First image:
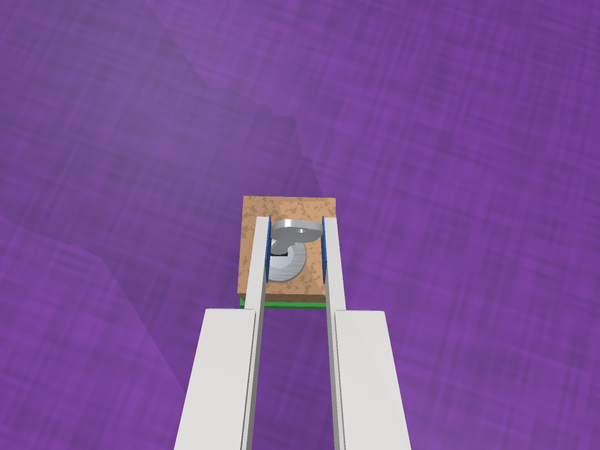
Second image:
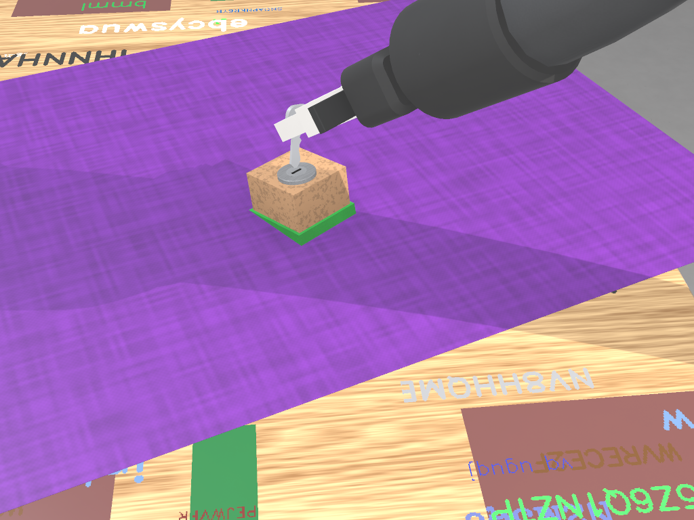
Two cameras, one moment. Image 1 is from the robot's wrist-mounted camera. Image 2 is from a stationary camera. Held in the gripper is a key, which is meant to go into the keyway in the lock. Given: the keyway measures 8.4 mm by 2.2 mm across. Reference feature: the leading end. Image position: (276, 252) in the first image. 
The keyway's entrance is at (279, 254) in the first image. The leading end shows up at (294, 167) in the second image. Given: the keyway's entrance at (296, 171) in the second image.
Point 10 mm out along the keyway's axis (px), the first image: (278, 248)
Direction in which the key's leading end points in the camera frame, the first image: [-0.29, 0.31, 0.91]
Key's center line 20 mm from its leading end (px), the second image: (296, 138)
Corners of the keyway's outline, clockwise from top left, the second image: (290, 173), (299, 168), (302, 169), (292, 174)
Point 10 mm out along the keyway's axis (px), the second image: (294, 158)
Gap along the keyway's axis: 3 mm
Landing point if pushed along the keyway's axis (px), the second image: (295, 172)
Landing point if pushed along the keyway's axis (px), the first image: (276, 254)

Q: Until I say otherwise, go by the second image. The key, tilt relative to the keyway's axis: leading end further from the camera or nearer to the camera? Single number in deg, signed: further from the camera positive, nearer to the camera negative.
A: -9

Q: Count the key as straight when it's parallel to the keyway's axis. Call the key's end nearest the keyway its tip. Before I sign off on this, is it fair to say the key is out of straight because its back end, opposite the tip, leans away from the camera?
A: Yes

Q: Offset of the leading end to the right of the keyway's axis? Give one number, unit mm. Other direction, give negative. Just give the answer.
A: -1

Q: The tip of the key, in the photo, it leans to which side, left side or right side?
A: left

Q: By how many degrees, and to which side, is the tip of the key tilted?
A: 12° to the left
